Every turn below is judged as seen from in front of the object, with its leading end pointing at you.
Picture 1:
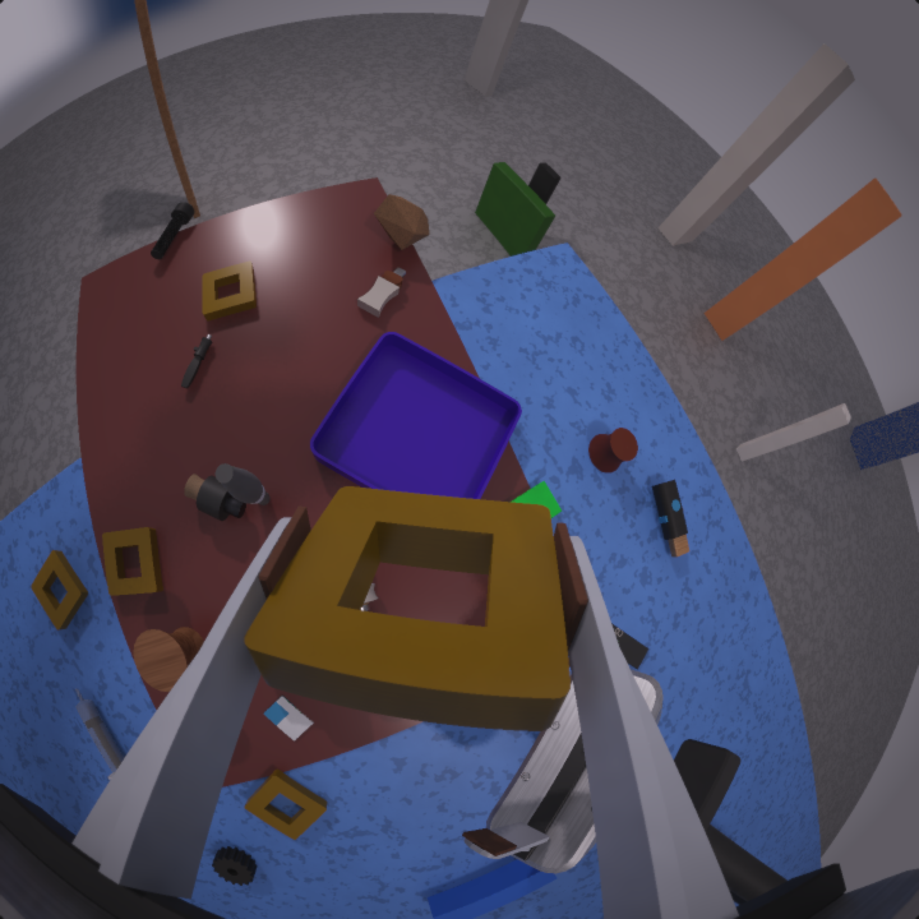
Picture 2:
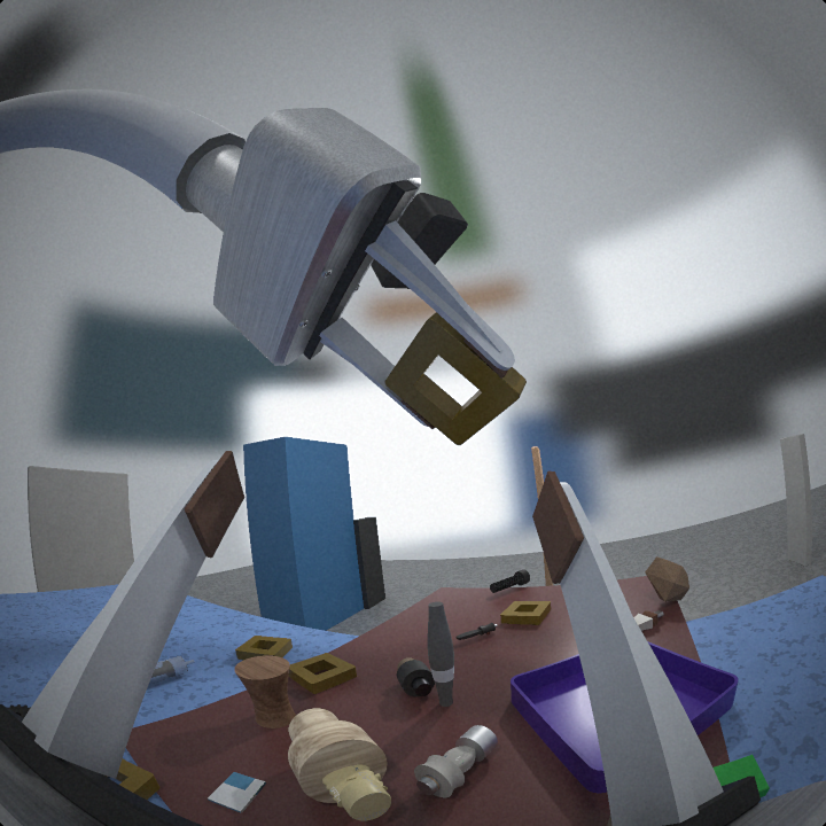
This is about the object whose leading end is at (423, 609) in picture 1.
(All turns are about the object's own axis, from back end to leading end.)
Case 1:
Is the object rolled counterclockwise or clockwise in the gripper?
counterclockwise
